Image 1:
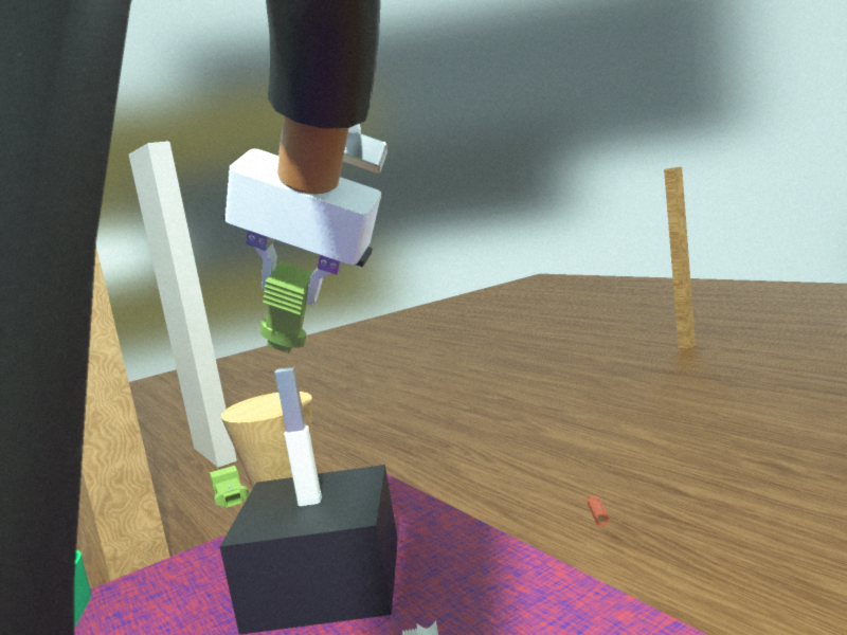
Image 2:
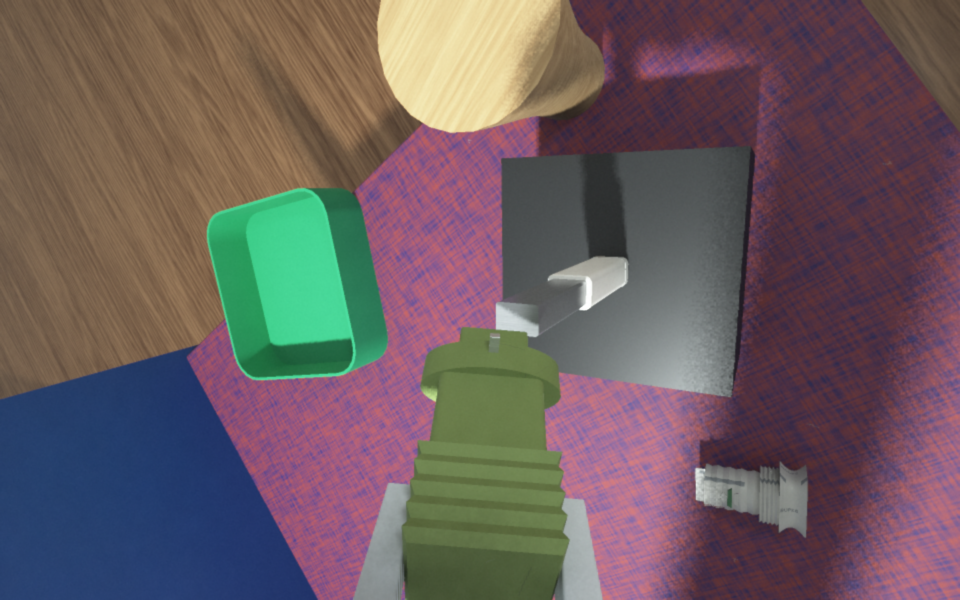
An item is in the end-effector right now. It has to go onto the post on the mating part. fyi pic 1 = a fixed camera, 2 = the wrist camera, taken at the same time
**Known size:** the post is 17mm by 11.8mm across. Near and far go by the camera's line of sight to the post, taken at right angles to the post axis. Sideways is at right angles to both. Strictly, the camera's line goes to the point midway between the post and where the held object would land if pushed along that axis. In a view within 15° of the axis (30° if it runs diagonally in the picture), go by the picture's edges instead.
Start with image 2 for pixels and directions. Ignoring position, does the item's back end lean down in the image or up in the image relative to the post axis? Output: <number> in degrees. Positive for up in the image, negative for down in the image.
-33
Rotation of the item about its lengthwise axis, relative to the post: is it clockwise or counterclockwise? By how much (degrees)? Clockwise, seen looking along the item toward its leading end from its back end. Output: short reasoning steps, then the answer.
Across its leading end, its midline runs from [460, 345] to [525, 350]
Matched to the post, that would run from [460, 349] to [525, 345]
So it's rolled about 11° clockwise
Answer: 11° clockwise
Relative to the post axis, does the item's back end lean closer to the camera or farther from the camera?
closer
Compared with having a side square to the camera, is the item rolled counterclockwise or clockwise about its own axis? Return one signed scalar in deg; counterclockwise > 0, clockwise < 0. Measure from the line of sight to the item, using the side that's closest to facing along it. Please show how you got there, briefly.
Across its leading end, its midline runs from [460, 345] to [525, 350]
Square to the camera, that would run from [460, 345] to [525, 349]
So it's rolled about 2° clockwise
Answer: -2
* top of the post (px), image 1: [284, 369]
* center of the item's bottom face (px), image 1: [281, 344]
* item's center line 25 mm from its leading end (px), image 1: [284, 323]
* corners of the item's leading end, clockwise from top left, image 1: [273, 336], [295, 343], [288, 353], [266, 346]
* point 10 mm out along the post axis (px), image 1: [282, 359]
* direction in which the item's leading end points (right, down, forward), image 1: [-0.24, 0.78, 0.58]
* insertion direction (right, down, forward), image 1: [0.15, 0.97, 0.19]
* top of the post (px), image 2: [516, 319]
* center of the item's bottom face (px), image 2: [492, 347]
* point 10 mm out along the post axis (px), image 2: [505, 325]
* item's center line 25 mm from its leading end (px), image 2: [489, 404]
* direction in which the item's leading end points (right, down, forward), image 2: [0.05, -0.59, 0.81]
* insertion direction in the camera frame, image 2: [0.47, -0.18, 0.87]
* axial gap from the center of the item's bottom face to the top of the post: 24.1 mm
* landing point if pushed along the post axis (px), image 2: [522, 330]
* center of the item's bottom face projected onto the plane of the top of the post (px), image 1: [286, 370]
